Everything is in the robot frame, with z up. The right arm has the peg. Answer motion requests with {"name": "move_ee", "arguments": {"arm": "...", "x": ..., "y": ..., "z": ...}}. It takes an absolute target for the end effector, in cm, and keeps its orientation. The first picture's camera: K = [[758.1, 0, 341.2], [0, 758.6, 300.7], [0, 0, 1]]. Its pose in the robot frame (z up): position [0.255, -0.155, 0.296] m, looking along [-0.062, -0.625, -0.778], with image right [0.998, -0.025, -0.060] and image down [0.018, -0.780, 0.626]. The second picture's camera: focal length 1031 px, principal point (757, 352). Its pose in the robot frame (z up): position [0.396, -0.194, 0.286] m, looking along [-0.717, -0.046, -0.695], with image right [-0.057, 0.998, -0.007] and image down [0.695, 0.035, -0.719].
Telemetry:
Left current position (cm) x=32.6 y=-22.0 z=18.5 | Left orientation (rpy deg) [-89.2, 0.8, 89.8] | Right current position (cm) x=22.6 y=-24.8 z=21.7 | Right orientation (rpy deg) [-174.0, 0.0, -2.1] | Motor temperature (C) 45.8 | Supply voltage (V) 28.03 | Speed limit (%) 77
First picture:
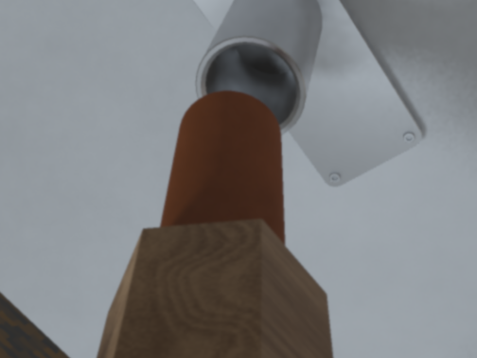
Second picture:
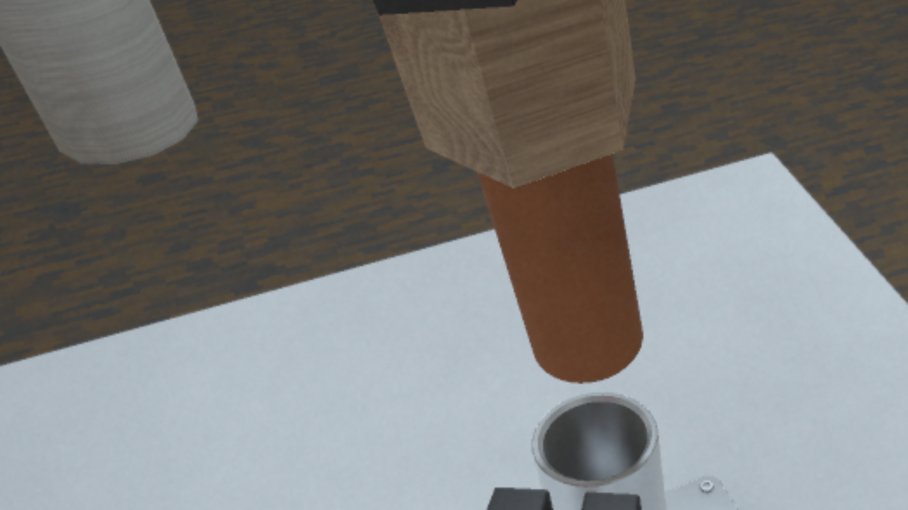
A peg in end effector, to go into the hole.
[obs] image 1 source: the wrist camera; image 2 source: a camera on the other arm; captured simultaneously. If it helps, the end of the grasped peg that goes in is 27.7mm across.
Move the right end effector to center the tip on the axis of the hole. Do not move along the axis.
{"name": "move_ee", "arguments": {"arm": "right", "x": 22.6, "y": -25.1, "z": 21.7}}
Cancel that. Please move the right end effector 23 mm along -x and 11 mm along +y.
{"name": "move_ee", "arguments": {"arm": "right", "x": 20.3, "y": -23.7, "z": 21.7}}
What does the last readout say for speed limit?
77%
